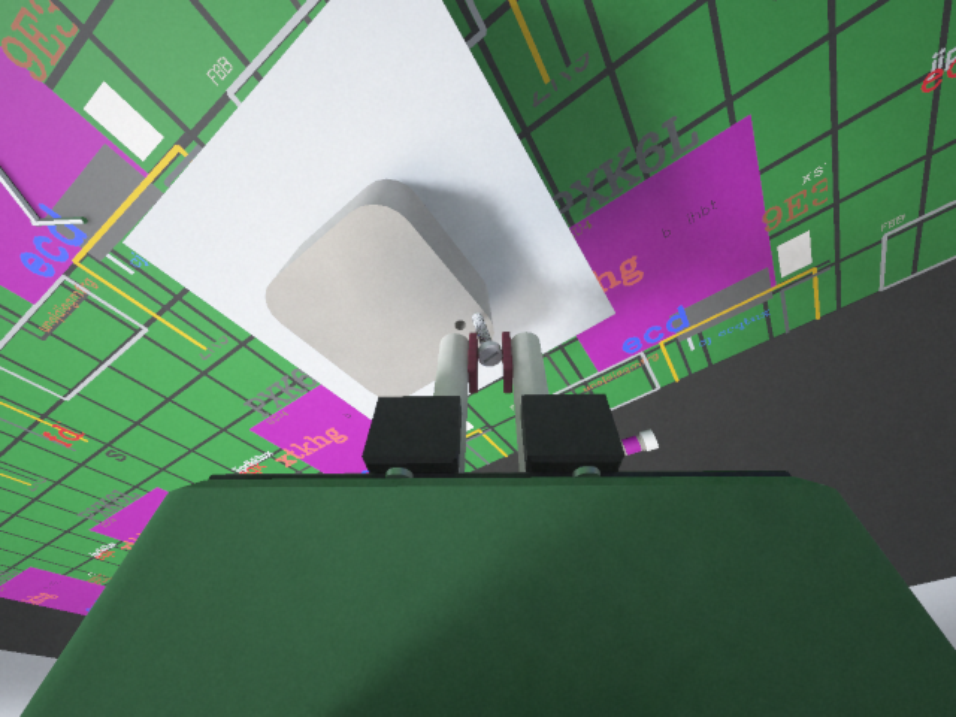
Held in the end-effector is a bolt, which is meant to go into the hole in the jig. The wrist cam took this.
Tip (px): (477,317)
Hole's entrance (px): (460,325)
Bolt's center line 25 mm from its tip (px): (490,356)
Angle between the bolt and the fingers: 14°
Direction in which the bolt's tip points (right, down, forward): [-0.16, -0.55, 0.82]
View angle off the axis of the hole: 34°
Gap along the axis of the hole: 3.4 mm
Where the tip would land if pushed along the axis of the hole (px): (476,312)
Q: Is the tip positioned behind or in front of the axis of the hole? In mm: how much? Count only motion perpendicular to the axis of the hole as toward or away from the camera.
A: In front, 5.0 mm
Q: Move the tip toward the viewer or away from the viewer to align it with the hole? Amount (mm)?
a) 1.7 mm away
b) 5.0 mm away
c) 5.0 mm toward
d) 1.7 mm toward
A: b
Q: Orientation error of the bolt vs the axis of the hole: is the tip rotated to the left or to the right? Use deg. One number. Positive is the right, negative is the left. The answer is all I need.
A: -6
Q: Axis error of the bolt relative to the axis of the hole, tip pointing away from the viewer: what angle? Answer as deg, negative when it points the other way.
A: 5
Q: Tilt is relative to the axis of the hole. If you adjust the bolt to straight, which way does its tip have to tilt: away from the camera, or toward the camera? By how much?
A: Toward the camera, 5 degrees
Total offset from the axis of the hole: 8.0 mm
